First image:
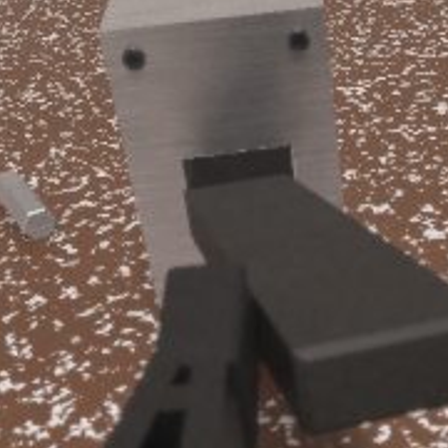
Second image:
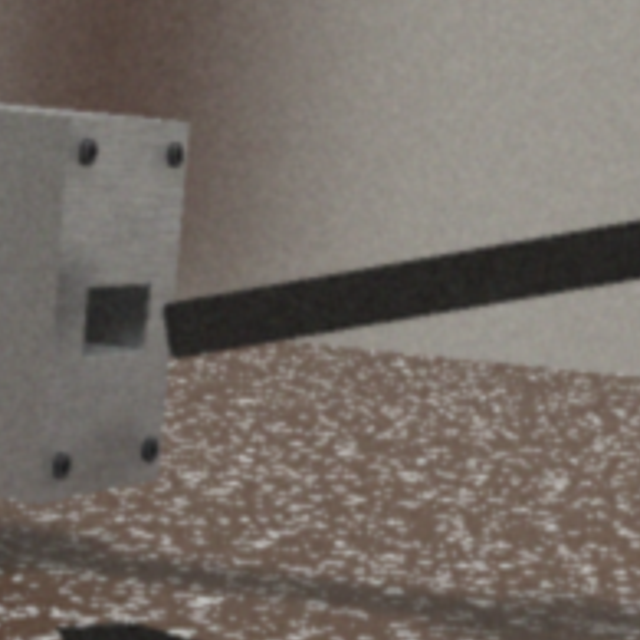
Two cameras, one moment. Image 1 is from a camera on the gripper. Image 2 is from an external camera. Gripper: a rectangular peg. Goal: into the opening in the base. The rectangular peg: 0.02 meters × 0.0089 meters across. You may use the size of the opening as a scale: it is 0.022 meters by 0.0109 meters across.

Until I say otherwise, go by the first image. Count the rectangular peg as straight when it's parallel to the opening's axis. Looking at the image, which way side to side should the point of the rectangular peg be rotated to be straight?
Right

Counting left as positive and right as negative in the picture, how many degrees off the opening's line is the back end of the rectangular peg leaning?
-8°

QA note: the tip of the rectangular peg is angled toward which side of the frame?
Left

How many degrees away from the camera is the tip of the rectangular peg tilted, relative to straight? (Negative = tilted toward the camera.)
17°

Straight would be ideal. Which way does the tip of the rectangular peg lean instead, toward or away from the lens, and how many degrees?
Away from the lens, 17°

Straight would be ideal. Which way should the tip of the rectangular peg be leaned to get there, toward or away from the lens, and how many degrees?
Toward the lens, 17°
